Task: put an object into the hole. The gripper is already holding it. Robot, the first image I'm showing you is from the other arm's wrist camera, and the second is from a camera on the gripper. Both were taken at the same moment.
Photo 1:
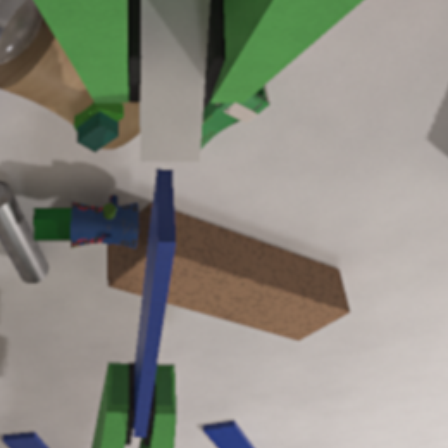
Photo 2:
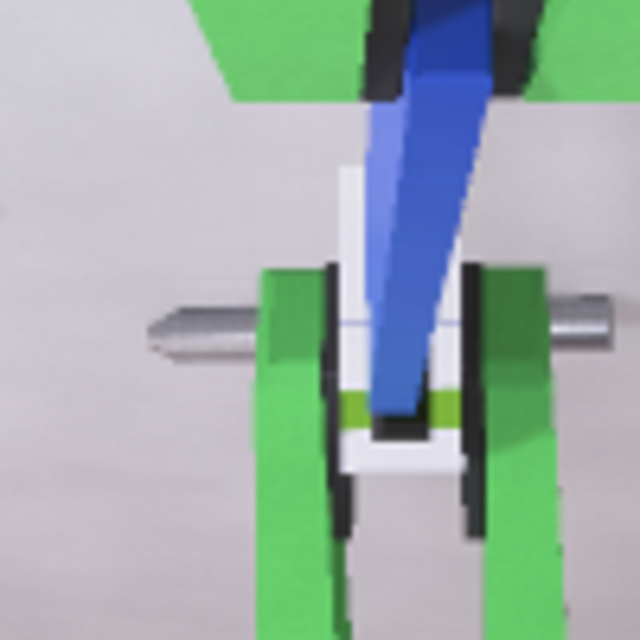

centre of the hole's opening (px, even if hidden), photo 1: (167, 119)
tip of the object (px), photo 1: (165, 203)
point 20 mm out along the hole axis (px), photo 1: (164, 197)
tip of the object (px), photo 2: (389, 288)
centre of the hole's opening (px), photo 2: (400, 317)
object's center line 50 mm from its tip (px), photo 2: (412, 128)
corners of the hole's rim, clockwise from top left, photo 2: (368, 195), (429, 194), (432, 441), (370, 442)
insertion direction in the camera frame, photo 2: [0.06, 0.10, 0.99]
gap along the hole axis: 23.0 mm
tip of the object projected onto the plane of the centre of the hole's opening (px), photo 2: (395, 297)
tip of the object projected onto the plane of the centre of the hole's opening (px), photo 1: (168, 114)
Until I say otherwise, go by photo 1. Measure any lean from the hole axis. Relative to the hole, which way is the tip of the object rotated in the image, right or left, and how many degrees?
Right, 4 degrees
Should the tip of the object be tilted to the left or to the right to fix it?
The tip should be tilted to the left.
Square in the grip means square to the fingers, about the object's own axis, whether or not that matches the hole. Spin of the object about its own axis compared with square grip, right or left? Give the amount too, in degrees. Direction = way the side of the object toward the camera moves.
0°
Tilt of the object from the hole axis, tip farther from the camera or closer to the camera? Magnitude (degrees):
closer, 9°
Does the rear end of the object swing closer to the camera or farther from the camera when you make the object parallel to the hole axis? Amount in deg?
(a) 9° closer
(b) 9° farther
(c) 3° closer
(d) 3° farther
a
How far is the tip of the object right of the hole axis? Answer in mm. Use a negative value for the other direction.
0.3
